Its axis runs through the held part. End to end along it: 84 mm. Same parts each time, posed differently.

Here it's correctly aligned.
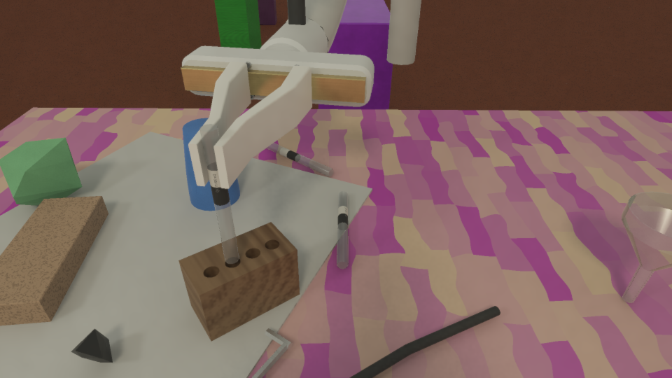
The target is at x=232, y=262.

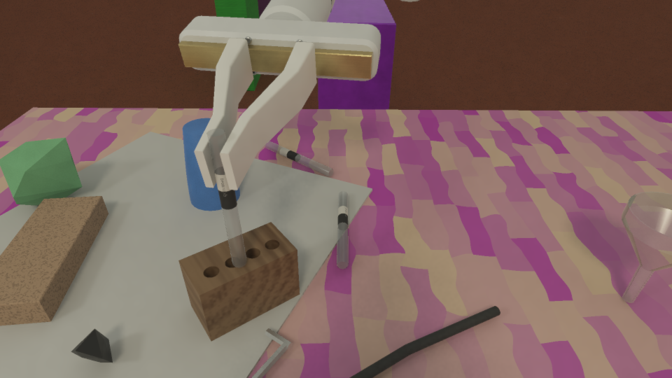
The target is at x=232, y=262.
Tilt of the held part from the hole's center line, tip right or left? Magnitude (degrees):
Right, 1 degree
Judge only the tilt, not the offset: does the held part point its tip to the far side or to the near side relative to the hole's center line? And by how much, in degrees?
0 degrees
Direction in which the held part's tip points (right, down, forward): [0.00, 0.82, 0.57]

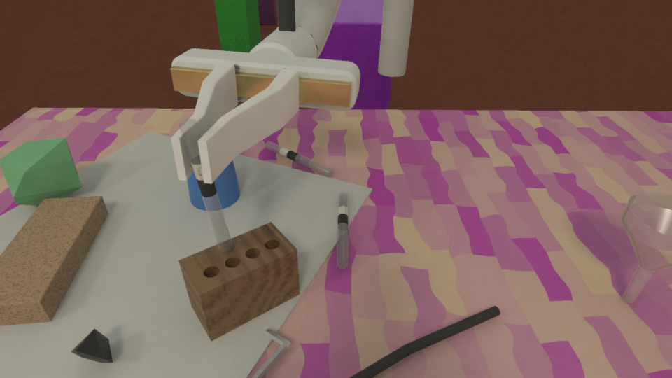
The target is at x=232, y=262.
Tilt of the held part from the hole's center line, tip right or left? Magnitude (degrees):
Right, 5 degrees
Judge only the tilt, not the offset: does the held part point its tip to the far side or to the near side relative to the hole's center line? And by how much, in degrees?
Far side, 2 degrees
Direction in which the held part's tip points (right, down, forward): [0.05, 0.78, 0.62]

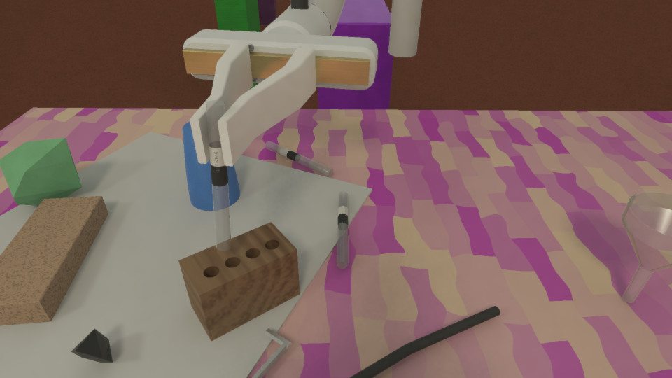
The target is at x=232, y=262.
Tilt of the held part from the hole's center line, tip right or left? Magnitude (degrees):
Left, 5 degrees
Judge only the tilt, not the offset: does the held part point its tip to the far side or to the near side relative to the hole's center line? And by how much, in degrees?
Near side, 2 degrees
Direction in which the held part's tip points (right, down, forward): [-0.09, 0.85, 0.51]

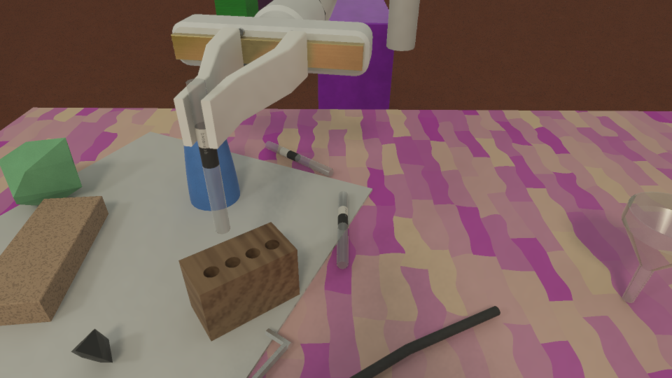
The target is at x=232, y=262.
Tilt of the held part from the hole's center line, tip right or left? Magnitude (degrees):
0 degrees
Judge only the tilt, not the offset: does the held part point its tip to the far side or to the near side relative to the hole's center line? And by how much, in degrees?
0 degrees
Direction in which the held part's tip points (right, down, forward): [-0.01, 0.82, 0.57]
